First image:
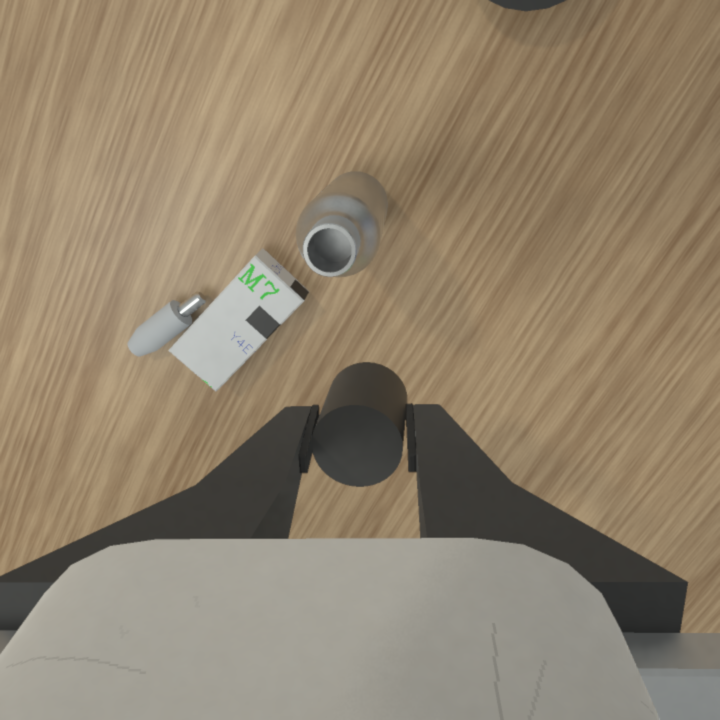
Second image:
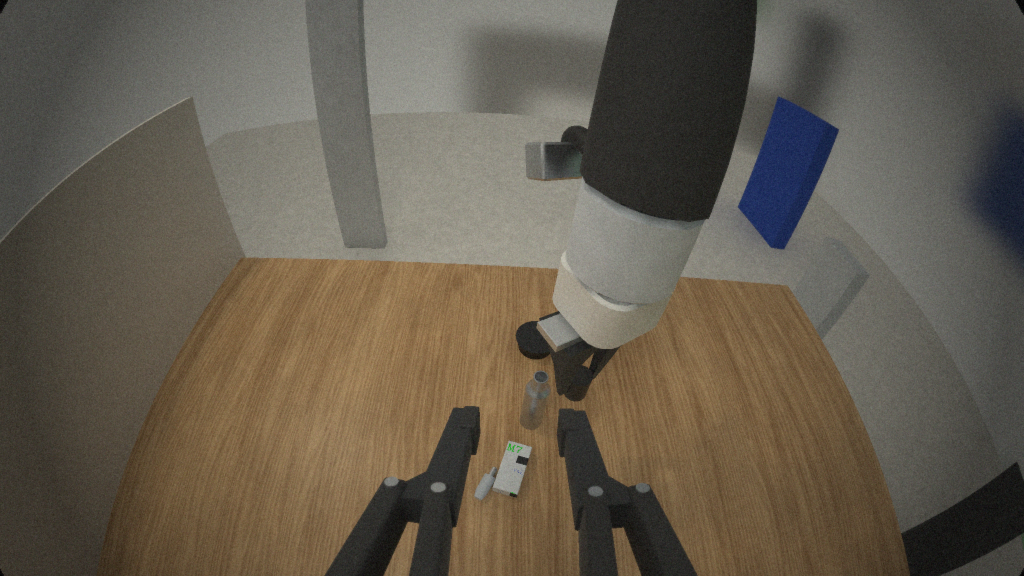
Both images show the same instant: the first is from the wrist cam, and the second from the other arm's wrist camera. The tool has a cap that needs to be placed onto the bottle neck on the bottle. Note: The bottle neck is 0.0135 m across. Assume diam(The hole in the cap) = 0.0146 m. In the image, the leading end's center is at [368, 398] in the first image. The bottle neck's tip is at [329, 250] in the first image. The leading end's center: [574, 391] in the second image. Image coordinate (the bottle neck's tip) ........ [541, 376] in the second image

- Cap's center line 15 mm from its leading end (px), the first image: [361, 426]
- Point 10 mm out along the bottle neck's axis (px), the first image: [324, 259]
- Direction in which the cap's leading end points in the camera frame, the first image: [0.11, -0.35, 0.93]
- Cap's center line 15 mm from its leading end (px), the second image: [578, 381]
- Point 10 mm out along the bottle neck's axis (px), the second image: [542, 370]
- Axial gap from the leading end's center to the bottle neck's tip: 15.7 mm
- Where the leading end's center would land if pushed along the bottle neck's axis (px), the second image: [571, 400]
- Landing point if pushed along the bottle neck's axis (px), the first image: [371, 374]
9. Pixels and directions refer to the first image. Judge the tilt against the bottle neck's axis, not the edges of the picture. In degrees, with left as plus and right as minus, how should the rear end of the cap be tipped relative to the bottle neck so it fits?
-2°
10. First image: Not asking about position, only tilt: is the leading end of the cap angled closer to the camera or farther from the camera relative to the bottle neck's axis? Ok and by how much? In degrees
1° closer
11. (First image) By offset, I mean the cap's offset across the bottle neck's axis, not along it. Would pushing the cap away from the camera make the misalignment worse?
Yes
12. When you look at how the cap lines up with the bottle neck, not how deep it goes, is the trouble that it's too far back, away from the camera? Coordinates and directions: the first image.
Yes
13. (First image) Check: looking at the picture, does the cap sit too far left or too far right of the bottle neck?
Too far right
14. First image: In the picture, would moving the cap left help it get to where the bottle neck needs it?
Yes
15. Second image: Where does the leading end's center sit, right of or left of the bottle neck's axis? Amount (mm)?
30.7 mm right
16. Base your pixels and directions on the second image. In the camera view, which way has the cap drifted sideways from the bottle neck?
To the right
